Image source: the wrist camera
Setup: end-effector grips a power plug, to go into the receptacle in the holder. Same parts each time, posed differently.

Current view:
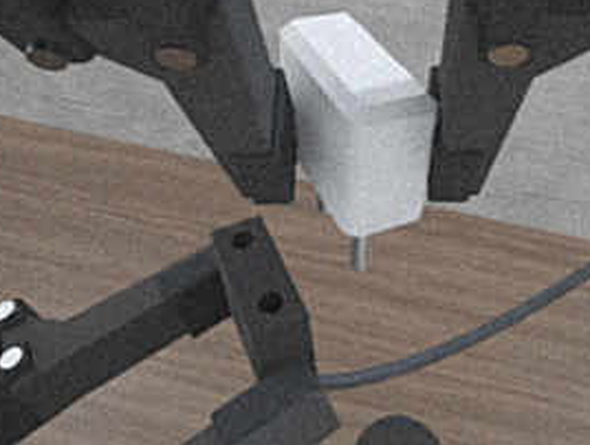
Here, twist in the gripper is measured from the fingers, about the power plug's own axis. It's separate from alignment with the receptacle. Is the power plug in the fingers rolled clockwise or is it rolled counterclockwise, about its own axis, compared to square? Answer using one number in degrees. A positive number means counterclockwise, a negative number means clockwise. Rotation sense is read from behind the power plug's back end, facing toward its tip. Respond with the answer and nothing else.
27

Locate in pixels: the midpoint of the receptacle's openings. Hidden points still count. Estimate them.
(255, 268)

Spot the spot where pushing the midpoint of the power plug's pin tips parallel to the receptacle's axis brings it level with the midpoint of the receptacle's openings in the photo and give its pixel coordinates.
(341, 236)

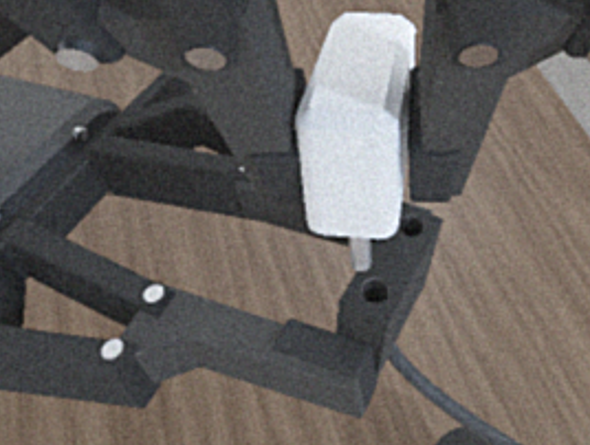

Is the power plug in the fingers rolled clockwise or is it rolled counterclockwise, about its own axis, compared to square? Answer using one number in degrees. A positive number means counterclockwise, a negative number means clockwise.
-7

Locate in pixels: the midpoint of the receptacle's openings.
(394, 256)

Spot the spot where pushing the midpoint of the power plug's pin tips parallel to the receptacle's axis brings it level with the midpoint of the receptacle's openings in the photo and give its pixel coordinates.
(366, 241)

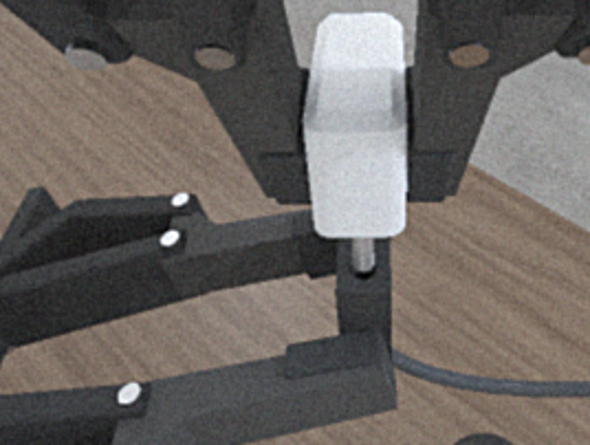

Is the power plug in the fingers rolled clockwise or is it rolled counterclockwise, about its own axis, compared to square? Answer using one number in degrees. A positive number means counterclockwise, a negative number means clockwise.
0

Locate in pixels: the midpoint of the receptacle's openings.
(364, 235)

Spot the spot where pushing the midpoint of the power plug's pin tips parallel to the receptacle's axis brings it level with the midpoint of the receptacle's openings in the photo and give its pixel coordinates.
(364, 235)

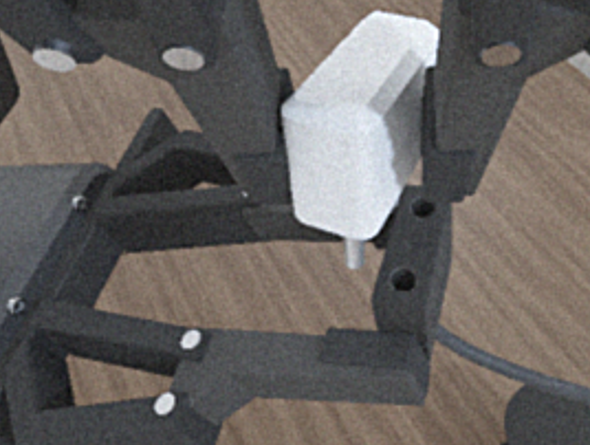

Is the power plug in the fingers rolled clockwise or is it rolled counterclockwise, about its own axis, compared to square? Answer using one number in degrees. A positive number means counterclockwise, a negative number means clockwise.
-23

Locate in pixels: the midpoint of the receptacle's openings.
(413, 241)

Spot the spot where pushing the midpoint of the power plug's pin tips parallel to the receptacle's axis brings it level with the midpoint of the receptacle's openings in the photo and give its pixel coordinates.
(373, 237)

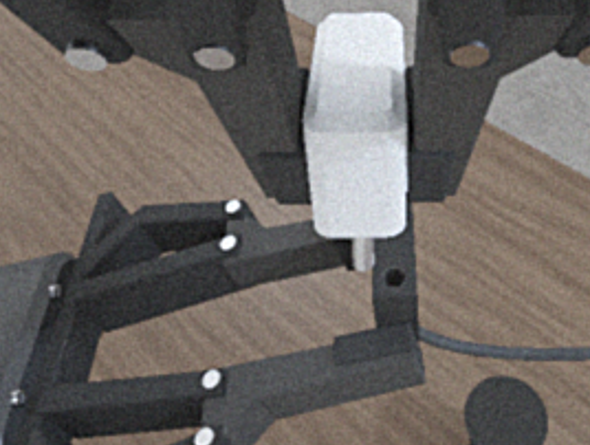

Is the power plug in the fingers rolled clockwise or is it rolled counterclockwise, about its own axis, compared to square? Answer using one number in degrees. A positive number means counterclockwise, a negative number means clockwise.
0

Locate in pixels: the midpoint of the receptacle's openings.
(393, 246)

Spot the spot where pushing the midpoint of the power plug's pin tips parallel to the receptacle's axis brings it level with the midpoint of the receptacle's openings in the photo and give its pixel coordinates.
(373, 296)

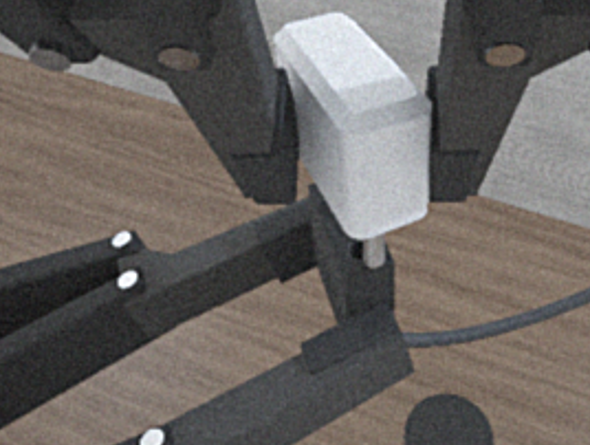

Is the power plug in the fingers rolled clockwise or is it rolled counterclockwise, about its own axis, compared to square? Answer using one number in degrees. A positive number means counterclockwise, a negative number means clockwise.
26

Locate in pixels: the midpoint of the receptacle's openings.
(348, 219)

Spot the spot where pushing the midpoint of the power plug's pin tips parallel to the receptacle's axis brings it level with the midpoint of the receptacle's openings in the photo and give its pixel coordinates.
(355, 236)
